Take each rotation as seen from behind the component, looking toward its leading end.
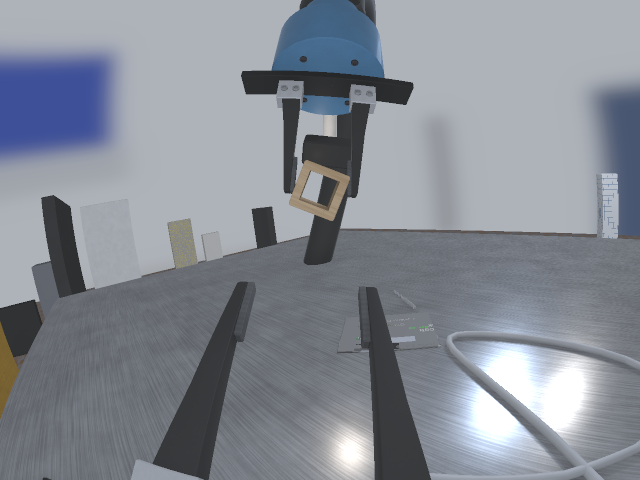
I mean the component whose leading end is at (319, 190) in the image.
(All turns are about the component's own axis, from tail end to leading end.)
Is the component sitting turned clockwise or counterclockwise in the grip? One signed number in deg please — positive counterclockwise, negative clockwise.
18
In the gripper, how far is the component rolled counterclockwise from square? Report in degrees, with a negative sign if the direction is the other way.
18
